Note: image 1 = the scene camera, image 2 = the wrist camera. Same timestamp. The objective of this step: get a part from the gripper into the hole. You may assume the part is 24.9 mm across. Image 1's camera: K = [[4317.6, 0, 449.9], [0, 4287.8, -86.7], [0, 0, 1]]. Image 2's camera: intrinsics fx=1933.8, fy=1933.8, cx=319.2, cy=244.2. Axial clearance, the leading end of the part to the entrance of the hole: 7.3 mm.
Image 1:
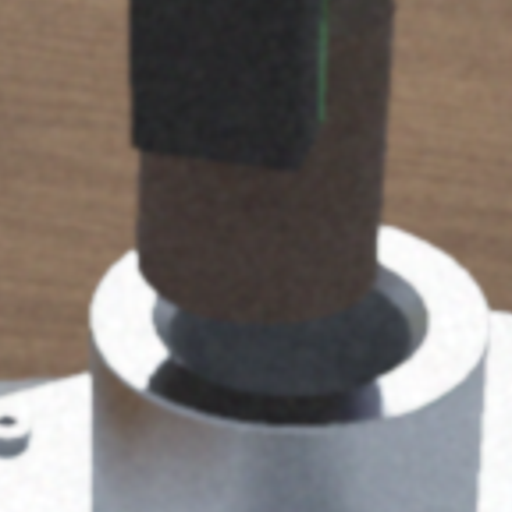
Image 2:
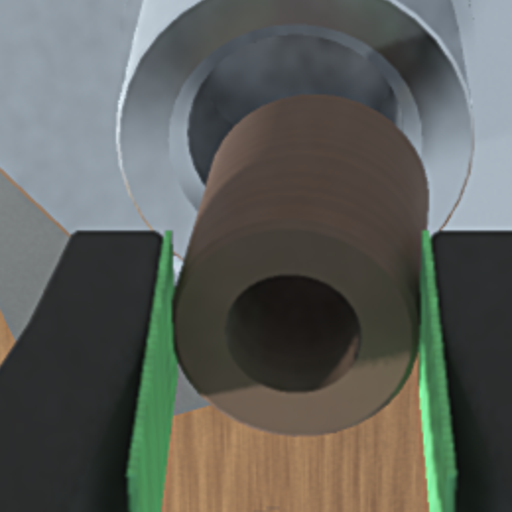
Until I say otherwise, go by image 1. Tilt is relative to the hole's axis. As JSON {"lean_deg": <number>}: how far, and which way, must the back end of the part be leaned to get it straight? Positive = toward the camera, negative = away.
{"lean_deg": 4.5}
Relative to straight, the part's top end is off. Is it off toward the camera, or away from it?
away
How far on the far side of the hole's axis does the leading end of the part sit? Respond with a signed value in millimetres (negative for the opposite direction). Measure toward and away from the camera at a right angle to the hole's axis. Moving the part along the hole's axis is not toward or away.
-2
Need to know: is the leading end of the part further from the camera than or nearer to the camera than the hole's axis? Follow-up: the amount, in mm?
nearer, 2 mm
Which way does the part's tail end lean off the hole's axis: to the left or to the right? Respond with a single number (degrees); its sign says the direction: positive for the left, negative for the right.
-1.0
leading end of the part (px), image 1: [256, 265]
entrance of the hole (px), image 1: [290, 316]
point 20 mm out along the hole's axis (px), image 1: [296, 150]
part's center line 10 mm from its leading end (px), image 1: [261, 177]
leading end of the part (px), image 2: [318, 196]
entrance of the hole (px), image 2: [295, 143]
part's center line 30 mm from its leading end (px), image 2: [293, 331]
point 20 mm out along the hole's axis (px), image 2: [293, 222]
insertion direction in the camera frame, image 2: [0.00, -0.47, 0.88]
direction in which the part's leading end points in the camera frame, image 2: [0.08, -0.47, 0.88]
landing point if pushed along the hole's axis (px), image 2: [318, 168]
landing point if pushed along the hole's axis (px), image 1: [254, 325]
